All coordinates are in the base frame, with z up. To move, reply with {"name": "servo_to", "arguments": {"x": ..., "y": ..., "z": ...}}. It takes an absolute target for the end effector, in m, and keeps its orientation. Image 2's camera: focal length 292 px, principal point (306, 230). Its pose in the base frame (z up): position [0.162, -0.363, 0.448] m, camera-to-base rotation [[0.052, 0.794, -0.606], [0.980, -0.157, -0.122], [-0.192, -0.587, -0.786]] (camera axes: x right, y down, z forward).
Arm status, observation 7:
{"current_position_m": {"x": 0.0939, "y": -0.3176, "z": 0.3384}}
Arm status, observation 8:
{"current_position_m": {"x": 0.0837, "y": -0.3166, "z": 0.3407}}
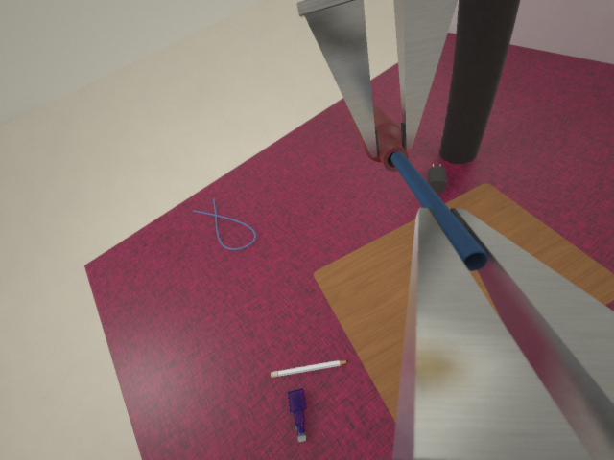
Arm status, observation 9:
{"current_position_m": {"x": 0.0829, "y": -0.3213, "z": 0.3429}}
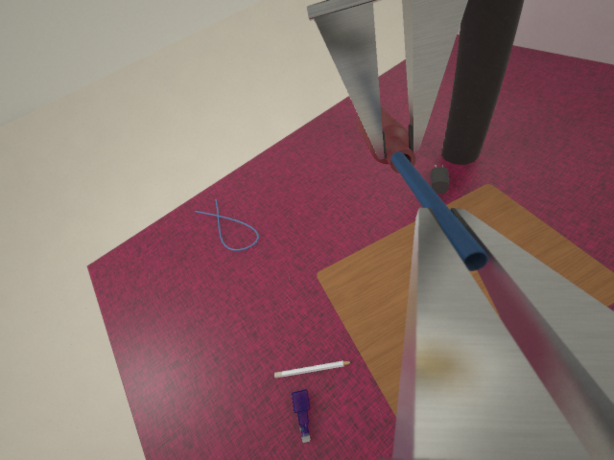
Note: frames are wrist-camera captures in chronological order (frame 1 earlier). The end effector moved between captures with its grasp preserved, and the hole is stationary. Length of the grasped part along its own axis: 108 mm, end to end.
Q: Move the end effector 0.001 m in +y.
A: {"name": "servo_to", "arguments": {"x": 0.0829, "y": -0.3203, "z": 0.3429}}
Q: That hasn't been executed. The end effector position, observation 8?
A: {"x": 0.0837, "y": -0.3166, "z": 0.3407}
